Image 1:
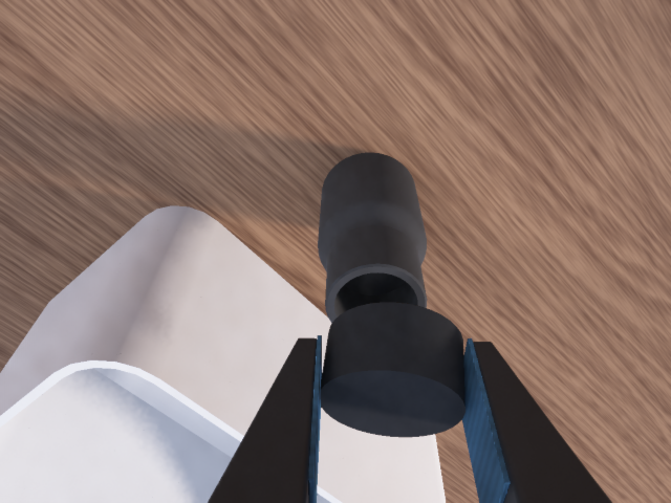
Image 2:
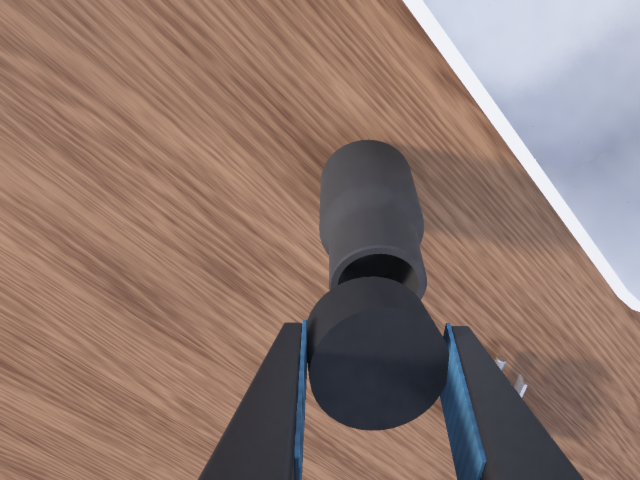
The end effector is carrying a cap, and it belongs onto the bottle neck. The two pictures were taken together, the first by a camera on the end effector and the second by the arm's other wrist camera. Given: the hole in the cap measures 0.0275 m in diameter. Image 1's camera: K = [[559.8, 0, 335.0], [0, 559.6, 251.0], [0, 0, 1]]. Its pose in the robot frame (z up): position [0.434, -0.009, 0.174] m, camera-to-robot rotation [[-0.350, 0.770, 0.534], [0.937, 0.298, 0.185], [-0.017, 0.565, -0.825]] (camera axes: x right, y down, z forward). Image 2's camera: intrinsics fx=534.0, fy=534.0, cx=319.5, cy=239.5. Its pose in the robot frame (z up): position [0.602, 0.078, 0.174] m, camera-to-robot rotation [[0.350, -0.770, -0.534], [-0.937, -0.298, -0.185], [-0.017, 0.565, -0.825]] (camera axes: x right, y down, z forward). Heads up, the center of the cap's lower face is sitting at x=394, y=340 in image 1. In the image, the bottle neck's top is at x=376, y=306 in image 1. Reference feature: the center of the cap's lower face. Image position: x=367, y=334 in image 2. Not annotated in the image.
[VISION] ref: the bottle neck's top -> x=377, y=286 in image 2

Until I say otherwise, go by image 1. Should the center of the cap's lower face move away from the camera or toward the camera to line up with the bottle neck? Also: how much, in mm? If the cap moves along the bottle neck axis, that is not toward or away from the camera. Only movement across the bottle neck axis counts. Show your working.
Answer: Image 1: leading end at x=394, y=340, bottle neck at x=376, y=306
Image 2: leading end at x=367, y=334, bottle neck at x=377, y=286
Let g be the gap along the axis, d the offset away from image 1's camera, and s the offset to the right in image 1
s ≈ 4.0 mm
In image 1 it looks 8.4 mm out along the axis: 0.64 g + 0.77 d - 0.02 s = 8.4
In image 2 it looks 11.6 mm out along the axis: 0.64 g - 0.77 d - 0.03 s = 11.6
Solving: g = 15.8 mm, d = -2.1 mm
=> 2.1 mm away
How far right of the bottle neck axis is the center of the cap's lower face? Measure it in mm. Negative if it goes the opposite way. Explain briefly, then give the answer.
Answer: Leading end at x=394, y=340, bottle neck at x=376, y=306
Gap along the axis ≈ 15.7 mm
Pushed straight on, it lands at x=390, y=298
Its miss has a component of 15.2 px right
Scale that way ≈ 3.83 px/mm
Offset = 15.2 / 3.83 = 4.0 mm
=> 4.0
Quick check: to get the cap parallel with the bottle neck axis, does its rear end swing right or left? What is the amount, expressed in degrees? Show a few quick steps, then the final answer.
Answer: Leading end at x=394, y=340
10 mm back along its center line: x=392, y=378
If it were straight, that would be at x=398, y=372
The difference has a component of 6.1 px left
At about 4.48 px/mm, that's 6.1 / 4.48 = 1.4 mm
Its rear end leans asin(1.4 / 10) = 8° that way, so its leading end points right
=> 8° right
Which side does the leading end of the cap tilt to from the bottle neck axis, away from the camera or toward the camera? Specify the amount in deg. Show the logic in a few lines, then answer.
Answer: If it were straight, the cap would be seen about 44° from end-on
It's seen about 58° from end-on
Its rear end leans 58 - 44 = 14° away from the camera, so its leading end points toward the camera
=> 14° toward
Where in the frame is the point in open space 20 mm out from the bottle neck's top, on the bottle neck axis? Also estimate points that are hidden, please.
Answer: x=379, y=361
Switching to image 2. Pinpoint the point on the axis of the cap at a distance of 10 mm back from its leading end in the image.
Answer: x=374, y=355
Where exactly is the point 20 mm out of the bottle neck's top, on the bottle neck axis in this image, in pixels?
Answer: x=383, y=338
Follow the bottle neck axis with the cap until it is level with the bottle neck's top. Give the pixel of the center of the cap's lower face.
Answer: x=363, y=293
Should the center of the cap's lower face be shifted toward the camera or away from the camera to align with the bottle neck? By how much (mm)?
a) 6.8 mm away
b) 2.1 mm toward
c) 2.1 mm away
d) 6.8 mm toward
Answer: b
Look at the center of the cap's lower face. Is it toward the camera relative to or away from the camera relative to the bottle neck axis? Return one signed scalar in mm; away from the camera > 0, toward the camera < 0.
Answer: 2.1
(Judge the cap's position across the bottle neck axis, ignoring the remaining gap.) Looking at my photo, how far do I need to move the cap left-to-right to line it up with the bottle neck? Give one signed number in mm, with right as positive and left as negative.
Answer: +4.0 mm
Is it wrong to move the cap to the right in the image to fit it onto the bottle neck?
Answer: No
